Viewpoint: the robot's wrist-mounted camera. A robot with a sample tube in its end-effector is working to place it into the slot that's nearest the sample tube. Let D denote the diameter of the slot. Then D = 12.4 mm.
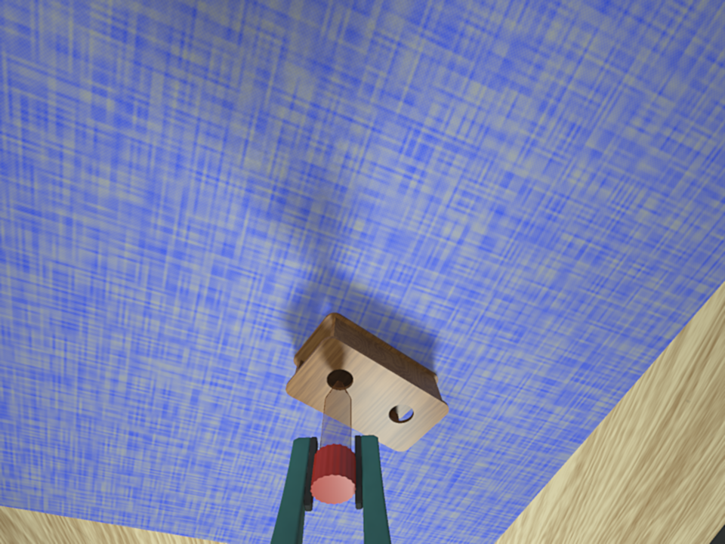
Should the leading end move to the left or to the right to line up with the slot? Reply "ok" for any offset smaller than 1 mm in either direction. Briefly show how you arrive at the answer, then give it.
Leading end at (339, 383), slot at (340, 380)
Gap along the axis ≈ 2.2 mm
Pushed straight in, it lands at (339, 379)
Its miss has a component of 0.7 px to the left
Scale that way ≈ 2.2 px/mm
Offset = 0.7 / 2.2 = 0.3 mm
So: ok
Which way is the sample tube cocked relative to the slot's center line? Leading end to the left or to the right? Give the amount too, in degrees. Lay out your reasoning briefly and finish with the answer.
Leading end at (339, 383)
30 mm back along its center line: (335, 444)
If it were straight, that would be at (335, 444)
The difference has a component of 0.1 px to the right
At about 2.8 px/mm, that's 0.1 / 2.8 = 0.0 mm
Its back end leans asin(0.0 / 30) = 0° that way
So: 0°
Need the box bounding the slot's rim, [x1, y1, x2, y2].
[326, 369, 353, 390]
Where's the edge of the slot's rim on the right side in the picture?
(353, 380)
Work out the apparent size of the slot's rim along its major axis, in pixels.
27 px
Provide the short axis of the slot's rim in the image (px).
21 px
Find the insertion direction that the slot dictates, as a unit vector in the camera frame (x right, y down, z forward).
[-0.03, -0.37, 0.93]
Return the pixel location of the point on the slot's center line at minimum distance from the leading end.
(339, 383)
